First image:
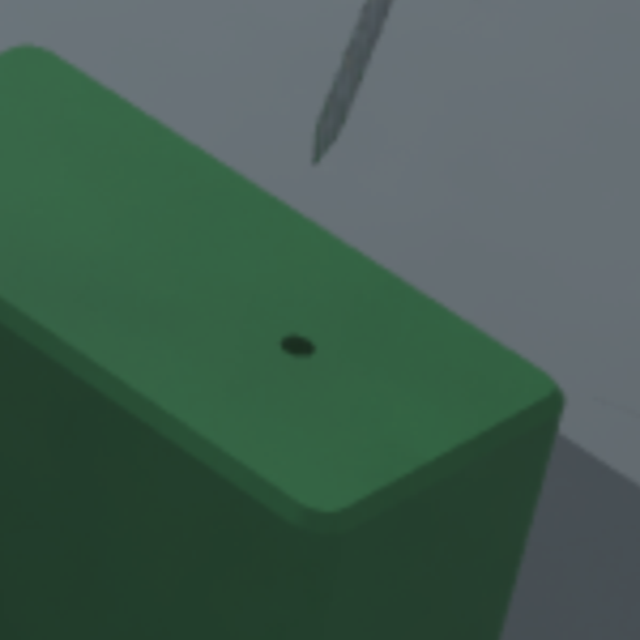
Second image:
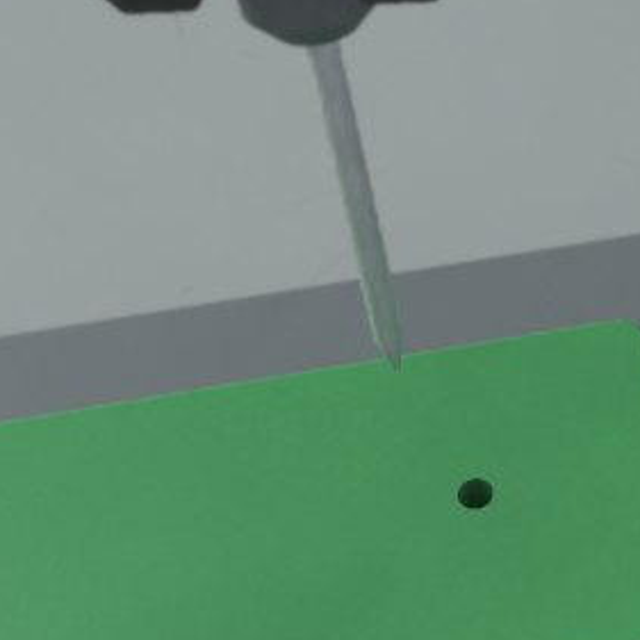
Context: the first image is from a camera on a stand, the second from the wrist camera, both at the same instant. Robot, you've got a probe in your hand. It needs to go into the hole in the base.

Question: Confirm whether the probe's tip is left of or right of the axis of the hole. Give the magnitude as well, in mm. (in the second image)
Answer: Left, 4.3 mm

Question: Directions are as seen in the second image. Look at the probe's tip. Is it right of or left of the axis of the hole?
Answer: Left

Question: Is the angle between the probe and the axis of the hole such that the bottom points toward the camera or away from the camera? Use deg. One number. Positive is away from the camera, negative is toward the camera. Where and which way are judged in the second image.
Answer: -15

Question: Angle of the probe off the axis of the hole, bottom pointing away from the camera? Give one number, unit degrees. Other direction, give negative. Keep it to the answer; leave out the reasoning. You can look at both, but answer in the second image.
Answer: -15

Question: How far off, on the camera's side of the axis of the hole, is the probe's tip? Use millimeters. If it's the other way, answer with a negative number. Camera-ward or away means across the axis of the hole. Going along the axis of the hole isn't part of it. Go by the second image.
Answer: -2.6

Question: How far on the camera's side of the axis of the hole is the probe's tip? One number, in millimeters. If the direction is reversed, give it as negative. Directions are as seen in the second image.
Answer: -2.6
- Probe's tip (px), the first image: (313,164)
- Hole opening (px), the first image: (297,346)
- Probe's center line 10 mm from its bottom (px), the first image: (350,72)
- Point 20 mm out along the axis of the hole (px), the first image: (337,175)
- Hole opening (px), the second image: (475,493)
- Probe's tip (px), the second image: (397,372)
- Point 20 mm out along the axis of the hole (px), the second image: (448,369)
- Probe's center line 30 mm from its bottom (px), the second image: (322,46)
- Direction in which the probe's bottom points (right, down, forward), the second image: [0.07, 0.75, 0.66]
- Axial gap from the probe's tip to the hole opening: 17.8 mm
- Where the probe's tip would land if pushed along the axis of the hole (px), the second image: (426,482)
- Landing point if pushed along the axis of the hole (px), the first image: (279,315)

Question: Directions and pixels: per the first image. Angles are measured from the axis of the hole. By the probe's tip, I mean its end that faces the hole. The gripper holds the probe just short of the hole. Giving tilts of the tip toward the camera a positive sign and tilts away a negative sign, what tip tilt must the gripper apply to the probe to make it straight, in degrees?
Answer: -13°

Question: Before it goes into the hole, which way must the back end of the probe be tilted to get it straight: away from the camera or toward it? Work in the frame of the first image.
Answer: The back end must be tilted 13° toward the camera.
